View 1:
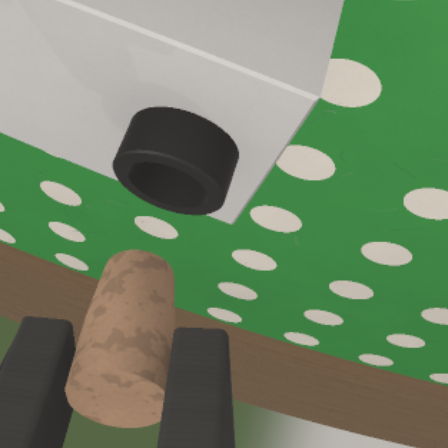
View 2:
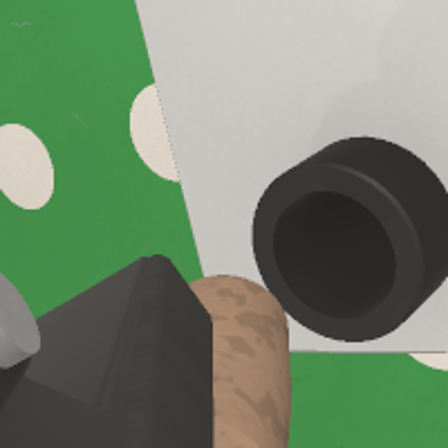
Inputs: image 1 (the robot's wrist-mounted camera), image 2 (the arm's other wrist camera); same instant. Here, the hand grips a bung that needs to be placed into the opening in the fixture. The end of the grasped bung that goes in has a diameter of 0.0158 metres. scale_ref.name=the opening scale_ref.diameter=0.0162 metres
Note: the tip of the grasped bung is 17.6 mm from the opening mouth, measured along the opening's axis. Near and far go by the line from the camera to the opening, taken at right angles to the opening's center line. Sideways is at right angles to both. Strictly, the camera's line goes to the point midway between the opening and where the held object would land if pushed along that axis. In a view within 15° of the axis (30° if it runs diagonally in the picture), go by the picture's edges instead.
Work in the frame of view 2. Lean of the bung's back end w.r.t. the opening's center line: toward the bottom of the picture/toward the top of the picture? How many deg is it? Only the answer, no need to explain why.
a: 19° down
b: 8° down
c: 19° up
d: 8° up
a

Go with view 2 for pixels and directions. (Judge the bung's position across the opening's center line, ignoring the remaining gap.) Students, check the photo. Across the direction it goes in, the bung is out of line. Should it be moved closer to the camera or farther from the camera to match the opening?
Closer

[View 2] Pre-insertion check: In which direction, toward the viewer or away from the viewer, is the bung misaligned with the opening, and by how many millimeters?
Away from the viewer, 3.4 mm

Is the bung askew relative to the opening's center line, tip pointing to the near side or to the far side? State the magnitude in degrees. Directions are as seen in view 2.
19° to the far side

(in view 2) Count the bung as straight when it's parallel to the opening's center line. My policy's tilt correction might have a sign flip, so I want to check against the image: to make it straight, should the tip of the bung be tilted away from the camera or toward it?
The tip should be tilted toward the camera.
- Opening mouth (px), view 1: (167, 185)
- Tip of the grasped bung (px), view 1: (139, 274)
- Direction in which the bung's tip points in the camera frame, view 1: [0.06, -0.51, 0.86]
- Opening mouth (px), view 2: (332, 256)
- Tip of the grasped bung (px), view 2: (226, 328)
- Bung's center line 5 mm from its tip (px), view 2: (220, 352)
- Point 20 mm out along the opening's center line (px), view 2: (236, 328)
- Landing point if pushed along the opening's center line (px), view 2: (311, 266)
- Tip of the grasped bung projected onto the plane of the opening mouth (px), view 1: (169, 194)

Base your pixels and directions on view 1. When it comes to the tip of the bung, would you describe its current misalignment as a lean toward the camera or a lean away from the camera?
Away
